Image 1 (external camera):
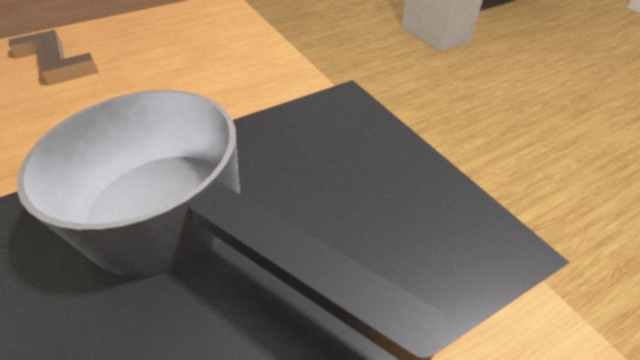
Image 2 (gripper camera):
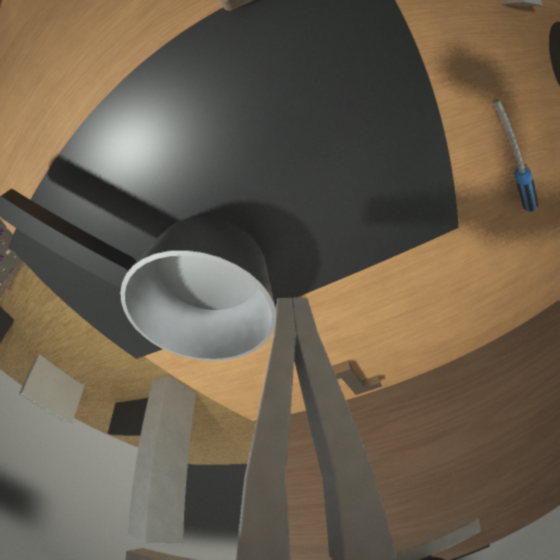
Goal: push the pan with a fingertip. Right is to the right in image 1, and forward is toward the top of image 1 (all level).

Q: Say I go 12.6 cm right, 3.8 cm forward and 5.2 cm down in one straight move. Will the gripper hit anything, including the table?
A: Yes
